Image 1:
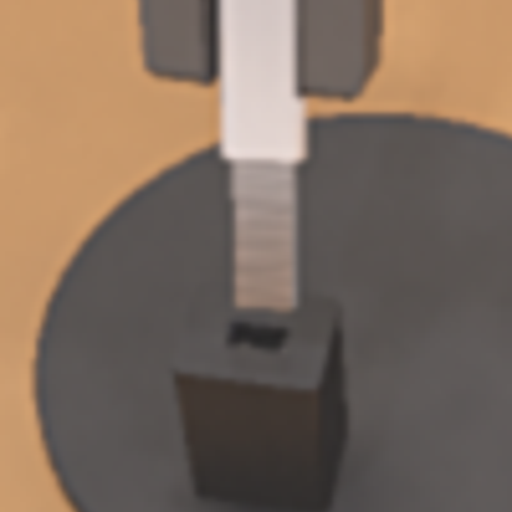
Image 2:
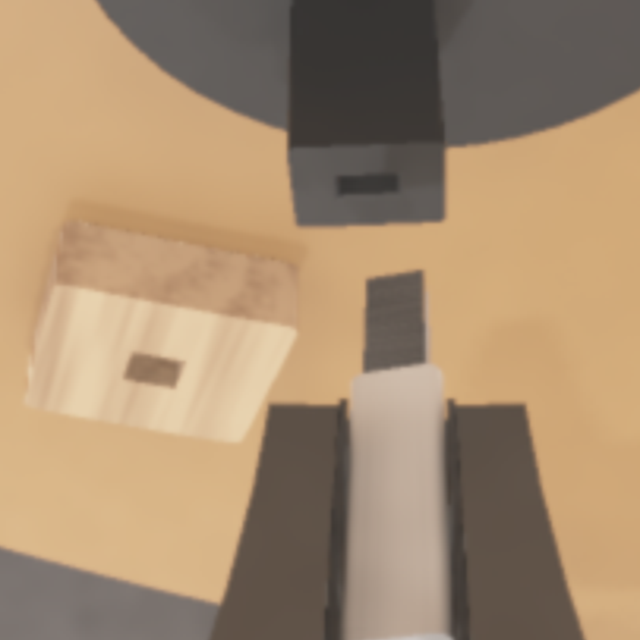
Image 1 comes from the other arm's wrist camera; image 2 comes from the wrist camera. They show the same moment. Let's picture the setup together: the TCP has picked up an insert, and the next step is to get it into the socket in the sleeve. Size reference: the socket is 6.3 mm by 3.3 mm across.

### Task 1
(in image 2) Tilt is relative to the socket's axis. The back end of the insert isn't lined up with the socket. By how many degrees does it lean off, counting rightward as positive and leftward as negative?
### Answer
-1.5°

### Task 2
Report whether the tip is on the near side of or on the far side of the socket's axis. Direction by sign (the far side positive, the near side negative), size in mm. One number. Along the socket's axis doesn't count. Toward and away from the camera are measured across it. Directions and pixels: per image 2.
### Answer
3.6

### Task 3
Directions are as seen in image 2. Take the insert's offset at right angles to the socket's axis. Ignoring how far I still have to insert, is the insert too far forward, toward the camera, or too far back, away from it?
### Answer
It's too far back.

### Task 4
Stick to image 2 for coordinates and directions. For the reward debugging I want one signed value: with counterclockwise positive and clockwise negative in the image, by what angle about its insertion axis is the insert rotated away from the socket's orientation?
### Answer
9.0°

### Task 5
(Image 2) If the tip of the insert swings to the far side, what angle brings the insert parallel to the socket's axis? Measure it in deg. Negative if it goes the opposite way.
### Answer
-21.8

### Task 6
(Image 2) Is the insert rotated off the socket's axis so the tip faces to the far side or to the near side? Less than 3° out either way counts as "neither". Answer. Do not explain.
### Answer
far side

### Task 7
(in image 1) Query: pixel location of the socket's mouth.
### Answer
[256, 334]

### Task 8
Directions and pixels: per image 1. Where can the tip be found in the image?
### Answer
[265, 301]

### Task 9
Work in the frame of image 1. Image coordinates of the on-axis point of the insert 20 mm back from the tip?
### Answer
[263, 124]

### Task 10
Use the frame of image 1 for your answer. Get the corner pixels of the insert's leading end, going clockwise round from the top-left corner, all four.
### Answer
[238, 294], [294, 296], [293, 309], [236, 307]

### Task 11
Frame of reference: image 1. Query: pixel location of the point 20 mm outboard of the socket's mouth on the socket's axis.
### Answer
[241, 209]

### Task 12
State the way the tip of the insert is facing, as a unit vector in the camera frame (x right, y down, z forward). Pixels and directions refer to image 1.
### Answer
[-0.06, 0.84, 0.53]

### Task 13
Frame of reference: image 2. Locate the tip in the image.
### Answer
[397, 284]

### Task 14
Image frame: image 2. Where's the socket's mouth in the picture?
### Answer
[368, 186]

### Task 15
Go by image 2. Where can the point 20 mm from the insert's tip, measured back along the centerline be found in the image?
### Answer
[397, 401]

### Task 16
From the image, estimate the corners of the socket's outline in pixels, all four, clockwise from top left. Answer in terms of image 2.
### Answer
[337, 178], [398, 175], [398, 195], [339, 197]

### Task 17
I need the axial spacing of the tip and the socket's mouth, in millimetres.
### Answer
10.2

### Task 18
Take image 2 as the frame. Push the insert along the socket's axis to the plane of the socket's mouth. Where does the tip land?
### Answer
[394, 207]

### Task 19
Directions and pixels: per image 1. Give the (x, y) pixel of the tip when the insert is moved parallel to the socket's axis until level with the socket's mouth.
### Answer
[272, 363]

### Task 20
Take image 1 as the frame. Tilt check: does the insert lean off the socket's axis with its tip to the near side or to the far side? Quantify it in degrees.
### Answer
21.2° to the near side

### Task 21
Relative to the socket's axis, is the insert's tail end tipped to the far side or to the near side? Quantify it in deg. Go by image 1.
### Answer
21.2° to the far side
